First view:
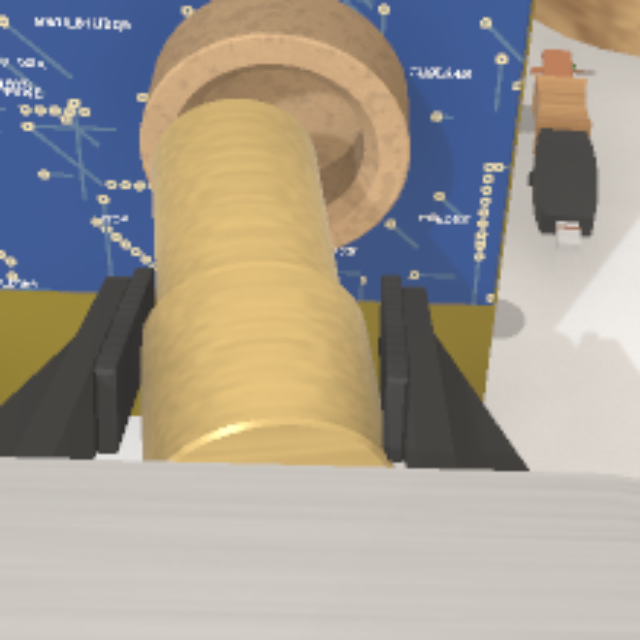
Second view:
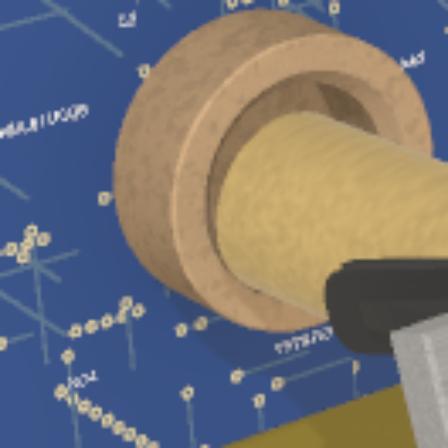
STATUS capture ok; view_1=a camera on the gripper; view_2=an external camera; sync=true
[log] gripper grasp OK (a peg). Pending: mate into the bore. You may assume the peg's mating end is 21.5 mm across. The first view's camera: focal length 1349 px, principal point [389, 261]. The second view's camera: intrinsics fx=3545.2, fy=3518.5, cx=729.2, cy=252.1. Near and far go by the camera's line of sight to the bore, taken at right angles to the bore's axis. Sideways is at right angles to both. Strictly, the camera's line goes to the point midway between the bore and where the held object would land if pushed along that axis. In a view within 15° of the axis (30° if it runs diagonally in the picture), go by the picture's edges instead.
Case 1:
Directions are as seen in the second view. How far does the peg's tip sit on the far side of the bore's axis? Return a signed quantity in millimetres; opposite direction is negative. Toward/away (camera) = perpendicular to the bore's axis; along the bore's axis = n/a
-4.4

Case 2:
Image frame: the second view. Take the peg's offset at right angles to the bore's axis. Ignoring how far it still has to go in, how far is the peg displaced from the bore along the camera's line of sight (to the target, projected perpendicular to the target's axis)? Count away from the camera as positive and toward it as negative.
-4.4 mm

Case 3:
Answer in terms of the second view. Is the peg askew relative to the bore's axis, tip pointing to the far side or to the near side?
near side

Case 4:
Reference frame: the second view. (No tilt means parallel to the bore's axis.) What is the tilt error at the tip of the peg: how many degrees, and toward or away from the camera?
9° toward the camera
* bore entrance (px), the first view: [275, 154]
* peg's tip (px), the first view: [234, 166]
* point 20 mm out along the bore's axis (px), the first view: [265, 245]
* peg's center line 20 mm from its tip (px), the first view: [245, 267]
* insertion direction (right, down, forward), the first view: [-0.01, -0.62, 0.78]
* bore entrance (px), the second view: [307, 185]
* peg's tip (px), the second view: [288, 201]
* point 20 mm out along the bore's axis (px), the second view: [405, 232]
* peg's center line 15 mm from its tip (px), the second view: [377, 238]
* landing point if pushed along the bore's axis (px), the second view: [270, 192]
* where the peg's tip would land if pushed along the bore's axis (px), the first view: [236, 150]
